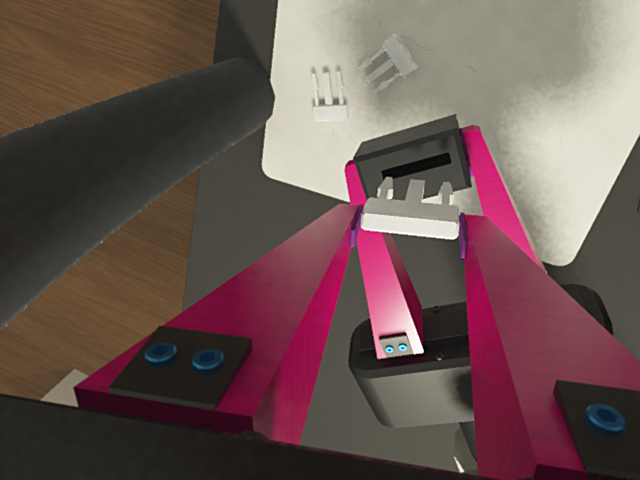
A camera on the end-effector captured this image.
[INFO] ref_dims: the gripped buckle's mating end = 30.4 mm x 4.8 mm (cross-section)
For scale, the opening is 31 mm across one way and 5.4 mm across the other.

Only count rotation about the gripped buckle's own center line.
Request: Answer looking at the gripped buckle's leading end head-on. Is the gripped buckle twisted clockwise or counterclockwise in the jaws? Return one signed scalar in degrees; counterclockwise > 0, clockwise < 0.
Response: -0.2
